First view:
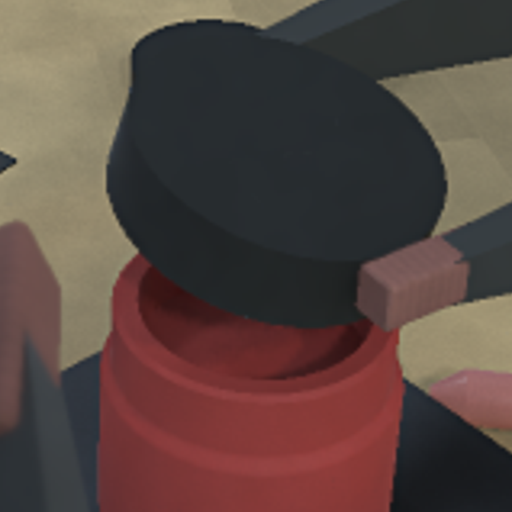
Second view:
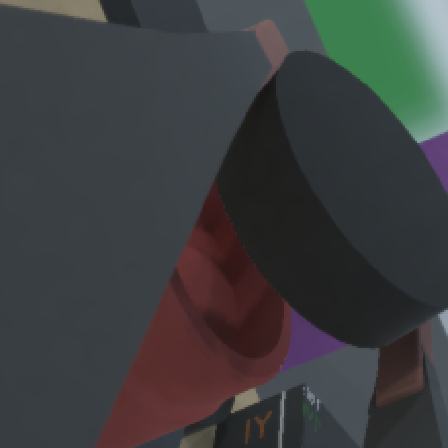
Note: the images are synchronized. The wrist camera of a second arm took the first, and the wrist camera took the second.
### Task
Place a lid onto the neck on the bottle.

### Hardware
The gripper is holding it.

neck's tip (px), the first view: (255, 300)
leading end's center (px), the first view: (261, 206)
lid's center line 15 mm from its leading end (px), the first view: (286, 144)
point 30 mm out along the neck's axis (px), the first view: (264, 164)
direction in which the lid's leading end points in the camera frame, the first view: [-0.23, 0.79, 0.57]
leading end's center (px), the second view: (320, 214)
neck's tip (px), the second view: (230, 253)
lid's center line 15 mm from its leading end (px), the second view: (377, 174)
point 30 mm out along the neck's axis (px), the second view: (360, 196)
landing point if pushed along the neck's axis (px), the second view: (230, 253)
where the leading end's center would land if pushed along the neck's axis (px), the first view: (255, 300)
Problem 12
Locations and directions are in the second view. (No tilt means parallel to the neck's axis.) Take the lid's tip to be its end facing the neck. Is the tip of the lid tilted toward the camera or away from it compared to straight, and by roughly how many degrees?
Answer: Away from the camera, 11°
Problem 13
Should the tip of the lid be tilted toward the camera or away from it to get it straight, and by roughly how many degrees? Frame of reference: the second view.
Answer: Toward the camera, 11°
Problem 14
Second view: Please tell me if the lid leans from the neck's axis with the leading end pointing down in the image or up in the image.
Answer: down
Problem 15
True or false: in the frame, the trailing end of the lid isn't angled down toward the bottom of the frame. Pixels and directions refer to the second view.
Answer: True
